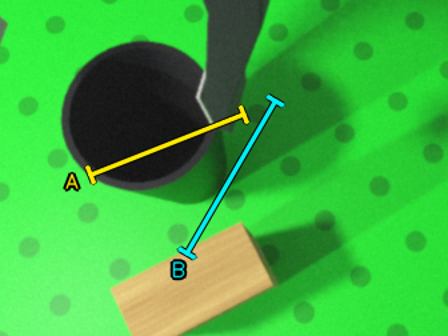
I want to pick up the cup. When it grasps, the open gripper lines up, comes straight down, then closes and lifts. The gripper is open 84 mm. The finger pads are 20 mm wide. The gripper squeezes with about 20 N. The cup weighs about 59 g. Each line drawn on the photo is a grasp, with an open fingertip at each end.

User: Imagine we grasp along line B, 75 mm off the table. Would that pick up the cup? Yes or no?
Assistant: No
